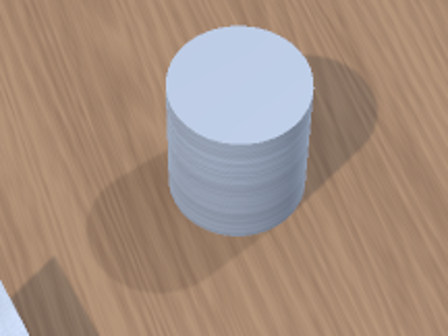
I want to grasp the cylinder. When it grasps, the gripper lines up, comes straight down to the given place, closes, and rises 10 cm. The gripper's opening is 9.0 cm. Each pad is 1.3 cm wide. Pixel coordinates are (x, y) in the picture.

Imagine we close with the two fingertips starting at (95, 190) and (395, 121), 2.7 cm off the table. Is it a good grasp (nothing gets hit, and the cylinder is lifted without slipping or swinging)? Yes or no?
Yes
